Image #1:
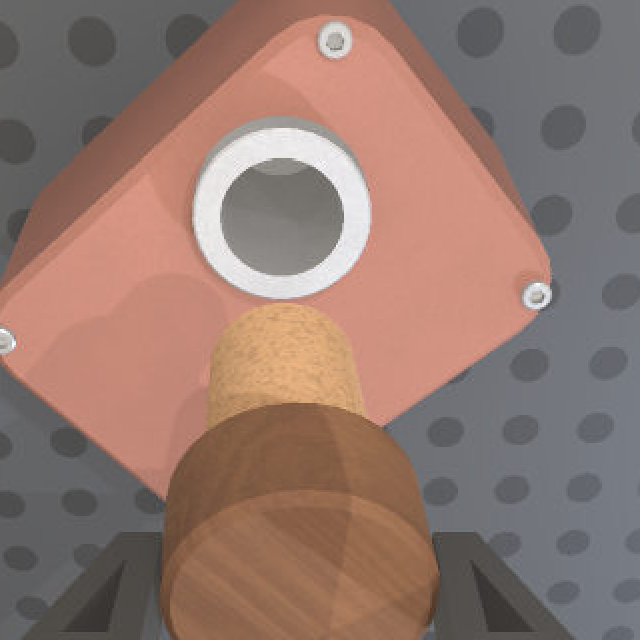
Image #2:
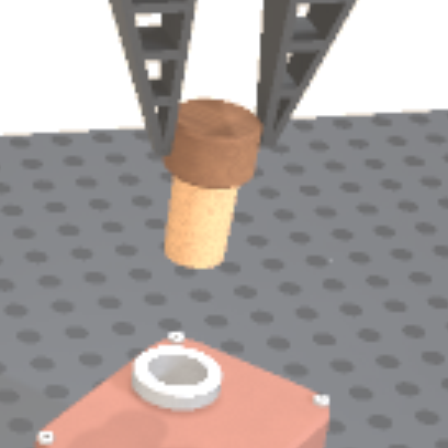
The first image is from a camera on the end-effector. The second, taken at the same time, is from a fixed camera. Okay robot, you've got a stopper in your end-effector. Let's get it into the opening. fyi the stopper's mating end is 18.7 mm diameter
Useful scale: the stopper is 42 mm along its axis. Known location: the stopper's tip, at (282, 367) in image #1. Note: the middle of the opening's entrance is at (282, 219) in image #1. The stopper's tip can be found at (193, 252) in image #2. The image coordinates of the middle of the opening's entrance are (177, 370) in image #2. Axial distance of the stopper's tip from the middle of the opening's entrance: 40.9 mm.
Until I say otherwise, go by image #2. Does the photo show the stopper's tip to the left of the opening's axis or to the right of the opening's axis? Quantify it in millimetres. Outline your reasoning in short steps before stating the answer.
Tip at (193, 252), opening at (177, 370)
Gap along the axis ≈ 40.9 mm
Pushed straight in, it lands at (177, 372)
Its miss has a component of 0.2 px left
Scale that way ≈ 3.27 px/mm
Offset = 0.2 / 3.27 = 0.1 mm
So: 0.1 mm left
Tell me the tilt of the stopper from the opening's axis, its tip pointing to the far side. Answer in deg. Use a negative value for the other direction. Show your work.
Tip at (193, 252)
30 mm back along its center line: (209, 158)
If it were straight, that would be at (206, 158)
The difference has a component of 0.6 px to the far side
At about 1.64 px/mm, that's 0.6 / 1.64 = 0.4 mm
Its back end leans asin(0.4 / 30) = 1° that way, so its tip points to the near side
So: -1
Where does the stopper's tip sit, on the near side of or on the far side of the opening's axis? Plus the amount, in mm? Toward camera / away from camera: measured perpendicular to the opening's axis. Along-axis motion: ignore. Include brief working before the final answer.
Image #2: tip at (193, 252), opening at (177, 370)
Image #1: tip at (282, 367), opening at (282, 219)
Let g be the gap along the axis, d the offset away from image #2's camera, and s the offset to the right in image #2
s ≈ -0.1 mm
In image #2 it looks 34.0 mm out along the axis: 0.85 g + 0.53 d = 34.0
In image #1 it looks 17.6 mm out along the axis: 0.4 g - 0.84 d + 0.36 s = 17.6
Solving: g = 40.9 mm, d = -1.5 mm
So: 1.5 mm to the near side
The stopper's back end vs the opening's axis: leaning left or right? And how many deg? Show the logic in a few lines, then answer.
Tip at (193, 252)
30 mm back along its center line: (209, 158)
If it were straight, that would be at (206, 158)
The difference has a component of 2.7 px right
At about 3.52 px/mm, that's 2.7 / 3.52 = 0.8 mm
Its back end leans asin(0.8 / 30) = 2° that way, so its tip points left
So: 2° right
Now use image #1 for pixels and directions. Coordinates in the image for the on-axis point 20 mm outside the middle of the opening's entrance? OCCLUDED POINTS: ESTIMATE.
(284, 280)
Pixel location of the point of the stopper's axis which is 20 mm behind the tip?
(289, 464)
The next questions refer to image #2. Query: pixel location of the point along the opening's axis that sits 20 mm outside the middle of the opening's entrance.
(185, 313)
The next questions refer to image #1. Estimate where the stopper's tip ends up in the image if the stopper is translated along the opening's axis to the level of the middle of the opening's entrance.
(278, 226)
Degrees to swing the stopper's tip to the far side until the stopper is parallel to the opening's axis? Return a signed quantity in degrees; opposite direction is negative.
0
